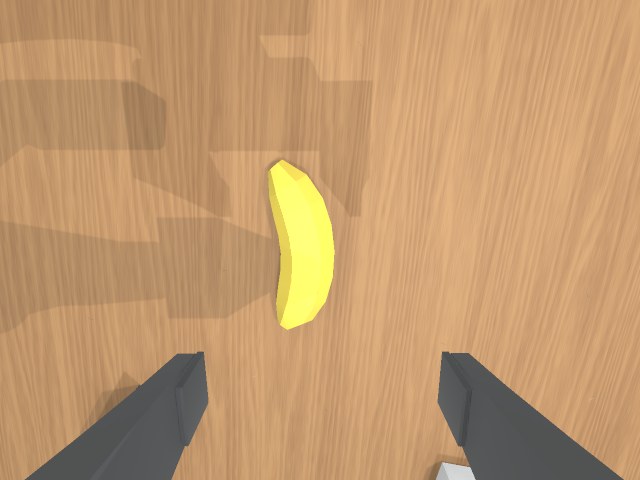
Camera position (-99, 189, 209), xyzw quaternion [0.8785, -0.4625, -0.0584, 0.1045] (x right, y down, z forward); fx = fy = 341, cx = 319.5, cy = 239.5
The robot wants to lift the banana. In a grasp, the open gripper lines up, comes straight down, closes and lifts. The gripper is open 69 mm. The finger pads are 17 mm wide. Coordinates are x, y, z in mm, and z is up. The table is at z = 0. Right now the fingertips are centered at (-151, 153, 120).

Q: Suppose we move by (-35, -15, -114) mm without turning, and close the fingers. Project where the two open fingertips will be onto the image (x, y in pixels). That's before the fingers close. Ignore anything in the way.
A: (257, 317) and (363, 317)

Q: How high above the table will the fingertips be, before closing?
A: 6 mm

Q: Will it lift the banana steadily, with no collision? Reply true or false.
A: true

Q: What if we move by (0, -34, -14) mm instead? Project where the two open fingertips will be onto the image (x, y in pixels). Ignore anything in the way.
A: (303, 400) and (501, 400)

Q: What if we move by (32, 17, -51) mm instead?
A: (248, 225) and (414, 225)

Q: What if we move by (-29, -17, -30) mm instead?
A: (231, 403) and (401, 403)

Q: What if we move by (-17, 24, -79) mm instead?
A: (200, 282) and (332, 282)

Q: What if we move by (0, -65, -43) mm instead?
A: (365, 389) and (521, 389)

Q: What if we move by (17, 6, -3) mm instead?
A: (221, 319) and (455, 319)

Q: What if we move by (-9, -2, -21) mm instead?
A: (218, 361) and (408, 361)
